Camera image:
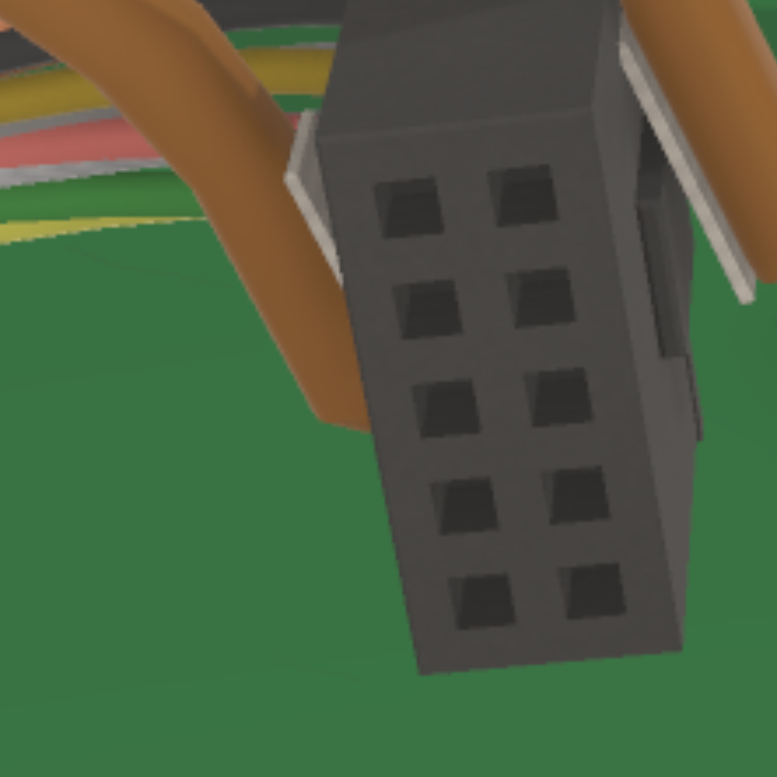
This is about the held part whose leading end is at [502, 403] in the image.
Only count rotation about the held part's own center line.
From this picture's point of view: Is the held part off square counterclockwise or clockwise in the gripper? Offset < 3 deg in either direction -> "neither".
clockwise

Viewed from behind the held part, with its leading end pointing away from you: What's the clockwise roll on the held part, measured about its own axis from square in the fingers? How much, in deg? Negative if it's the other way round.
-16

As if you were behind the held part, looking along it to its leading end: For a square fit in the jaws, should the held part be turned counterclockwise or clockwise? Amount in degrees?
clockwise, 16 deg

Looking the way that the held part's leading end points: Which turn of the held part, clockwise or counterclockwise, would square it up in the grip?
clockwise
